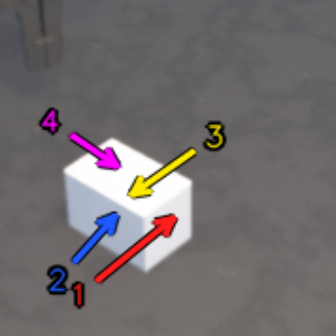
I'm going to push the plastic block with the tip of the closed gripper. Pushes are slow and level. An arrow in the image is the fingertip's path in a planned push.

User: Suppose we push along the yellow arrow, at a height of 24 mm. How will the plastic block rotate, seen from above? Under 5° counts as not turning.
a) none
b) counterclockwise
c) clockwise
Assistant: a
